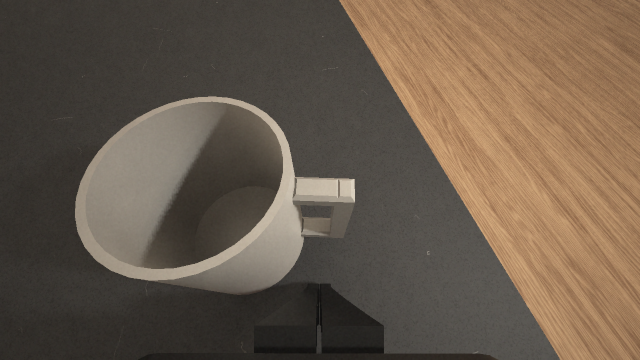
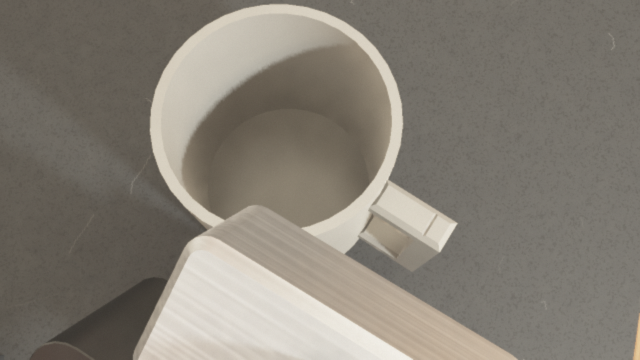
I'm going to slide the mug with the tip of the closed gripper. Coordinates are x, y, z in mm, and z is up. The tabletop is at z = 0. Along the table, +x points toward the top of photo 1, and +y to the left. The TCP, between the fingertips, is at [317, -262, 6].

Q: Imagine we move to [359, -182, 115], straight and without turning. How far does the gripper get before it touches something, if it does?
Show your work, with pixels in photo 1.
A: Path of the gripper's tip: [319, 292] to [82, 136]
Height above the table: 6 mm to 115 mm
After 27 mm, a finger hits the mug at [281, 266].
Answer: About 27 mm

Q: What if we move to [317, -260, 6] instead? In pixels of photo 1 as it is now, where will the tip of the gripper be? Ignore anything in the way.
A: [316, 292]

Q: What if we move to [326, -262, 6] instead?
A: [319, 276]
